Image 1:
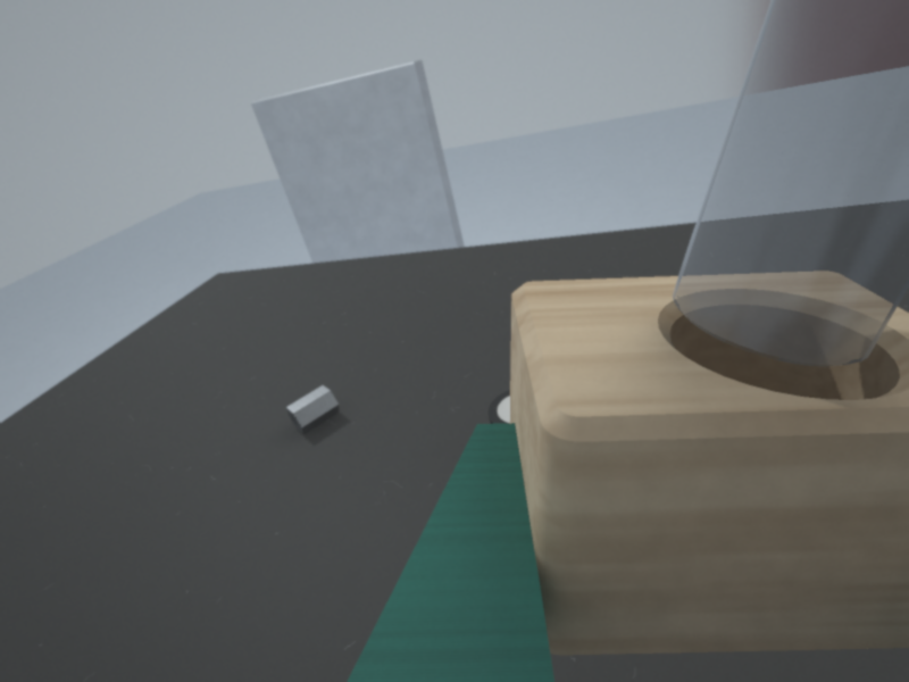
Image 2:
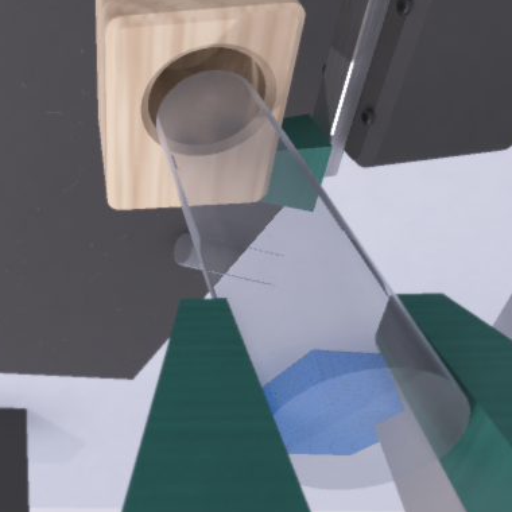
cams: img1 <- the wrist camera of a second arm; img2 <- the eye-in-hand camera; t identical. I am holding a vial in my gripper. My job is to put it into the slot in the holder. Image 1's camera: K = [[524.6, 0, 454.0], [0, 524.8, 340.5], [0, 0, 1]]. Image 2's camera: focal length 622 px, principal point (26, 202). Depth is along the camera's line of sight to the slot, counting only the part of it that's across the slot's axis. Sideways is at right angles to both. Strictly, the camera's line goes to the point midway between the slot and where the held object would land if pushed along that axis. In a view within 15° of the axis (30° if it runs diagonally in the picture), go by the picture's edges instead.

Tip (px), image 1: (762, 322)
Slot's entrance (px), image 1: (779, 333)
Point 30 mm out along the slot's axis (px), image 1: (846, 102)
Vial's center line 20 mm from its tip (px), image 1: (826, 178)
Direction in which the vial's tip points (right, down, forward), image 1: [-0.10, 0.86, 0.49]
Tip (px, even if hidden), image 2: (207, 116)
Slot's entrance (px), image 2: (207, 103)
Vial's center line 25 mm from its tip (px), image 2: (233, 169)
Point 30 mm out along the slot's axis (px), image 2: (235, 183)
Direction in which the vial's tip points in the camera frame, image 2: [0.02, -0.57, 0.82]
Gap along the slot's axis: 1.7 mm
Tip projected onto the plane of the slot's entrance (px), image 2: (205, 112)
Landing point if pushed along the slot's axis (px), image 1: (759, 333)
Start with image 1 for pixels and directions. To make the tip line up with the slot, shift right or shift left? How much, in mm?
2.3 mm right
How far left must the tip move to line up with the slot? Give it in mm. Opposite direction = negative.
-2.3
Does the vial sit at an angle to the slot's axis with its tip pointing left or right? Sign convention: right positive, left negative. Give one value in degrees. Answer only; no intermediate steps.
-7
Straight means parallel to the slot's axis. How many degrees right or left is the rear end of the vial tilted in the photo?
7° right.
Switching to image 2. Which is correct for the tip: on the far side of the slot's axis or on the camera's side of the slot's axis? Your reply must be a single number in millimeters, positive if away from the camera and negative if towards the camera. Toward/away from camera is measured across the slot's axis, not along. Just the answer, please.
2.4
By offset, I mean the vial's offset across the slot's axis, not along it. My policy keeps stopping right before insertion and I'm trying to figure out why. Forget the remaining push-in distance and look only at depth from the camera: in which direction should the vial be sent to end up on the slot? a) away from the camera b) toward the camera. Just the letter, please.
b
